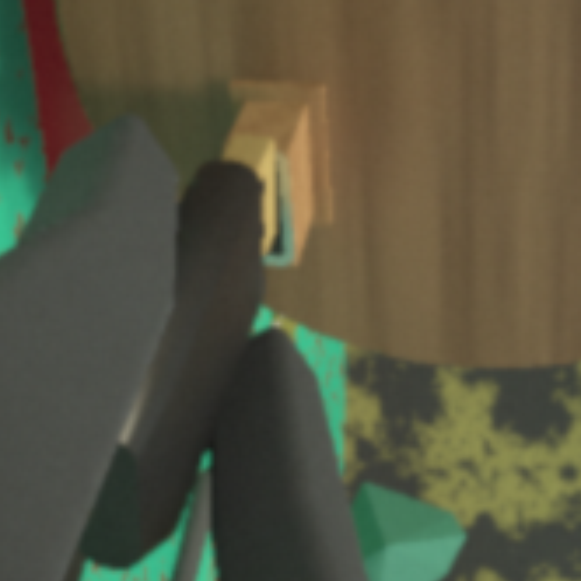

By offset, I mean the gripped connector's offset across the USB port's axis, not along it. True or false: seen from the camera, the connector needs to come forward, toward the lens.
False
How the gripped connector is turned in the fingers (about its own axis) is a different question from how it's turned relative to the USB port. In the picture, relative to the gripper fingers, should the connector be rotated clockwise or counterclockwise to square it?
It should be rotated counterclockwise.
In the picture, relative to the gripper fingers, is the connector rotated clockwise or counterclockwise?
It's rotated clockwise.
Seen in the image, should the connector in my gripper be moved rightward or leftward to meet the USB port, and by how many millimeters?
Rightward, 1.6 mm
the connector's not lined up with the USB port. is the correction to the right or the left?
to the right
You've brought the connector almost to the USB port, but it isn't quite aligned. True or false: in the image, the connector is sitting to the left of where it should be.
True
